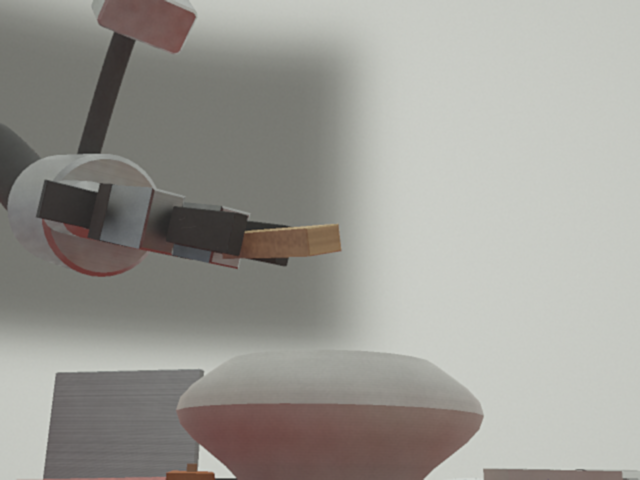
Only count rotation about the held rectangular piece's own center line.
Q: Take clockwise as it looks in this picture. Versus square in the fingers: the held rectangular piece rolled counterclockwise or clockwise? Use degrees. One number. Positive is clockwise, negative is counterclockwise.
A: -18.1

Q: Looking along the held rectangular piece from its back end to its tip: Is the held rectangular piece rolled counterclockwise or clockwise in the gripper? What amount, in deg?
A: 18.1° clockwise

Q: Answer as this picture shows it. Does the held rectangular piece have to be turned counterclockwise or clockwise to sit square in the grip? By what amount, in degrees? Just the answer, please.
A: 18.1° clockwise

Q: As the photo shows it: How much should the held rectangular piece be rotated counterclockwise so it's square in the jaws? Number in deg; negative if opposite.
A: -18.1
